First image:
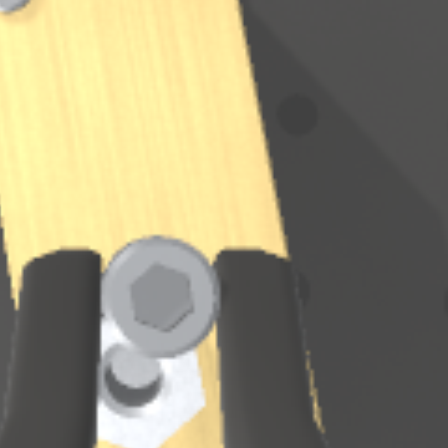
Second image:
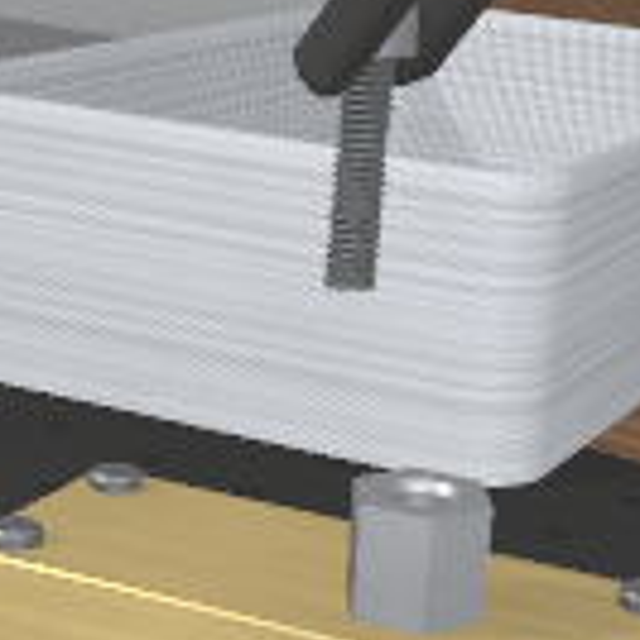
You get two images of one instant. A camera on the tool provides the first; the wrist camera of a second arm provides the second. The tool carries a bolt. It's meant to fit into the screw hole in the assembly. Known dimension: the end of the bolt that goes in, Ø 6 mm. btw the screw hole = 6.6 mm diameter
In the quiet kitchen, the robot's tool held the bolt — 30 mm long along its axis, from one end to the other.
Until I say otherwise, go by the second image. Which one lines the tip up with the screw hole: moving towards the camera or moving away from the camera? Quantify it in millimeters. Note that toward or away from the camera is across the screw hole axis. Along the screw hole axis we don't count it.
Towards, 6.9 mm
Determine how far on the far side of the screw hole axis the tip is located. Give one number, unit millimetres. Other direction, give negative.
6.9
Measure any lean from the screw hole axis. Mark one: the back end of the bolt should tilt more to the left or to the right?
left
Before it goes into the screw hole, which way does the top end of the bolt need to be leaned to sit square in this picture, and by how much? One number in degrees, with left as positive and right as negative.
1.8°
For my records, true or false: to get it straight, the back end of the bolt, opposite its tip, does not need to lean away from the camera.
True
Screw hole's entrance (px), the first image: [134, 378]
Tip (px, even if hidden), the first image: [135, 281]
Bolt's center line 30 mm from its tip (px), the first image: [161, 297]
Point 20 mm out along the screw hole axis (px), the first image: [130, 404]
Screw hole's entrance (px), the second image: [422, 492]
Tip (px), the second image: [349, 287]
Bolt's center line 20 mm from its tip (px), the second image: [366, 99]
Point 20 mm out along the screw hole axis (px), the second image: [435, 316]
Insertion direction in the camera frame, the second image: [-0.06, 0.89, 0.45]
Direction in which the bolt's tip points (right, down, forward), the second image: [-0.10, 0.92, 0.38]
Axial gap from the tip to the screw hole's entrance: 20.8 mm
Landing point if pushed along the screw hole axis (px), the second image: [338, 466]
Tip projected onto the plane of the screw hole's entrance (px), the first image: [138, 270]
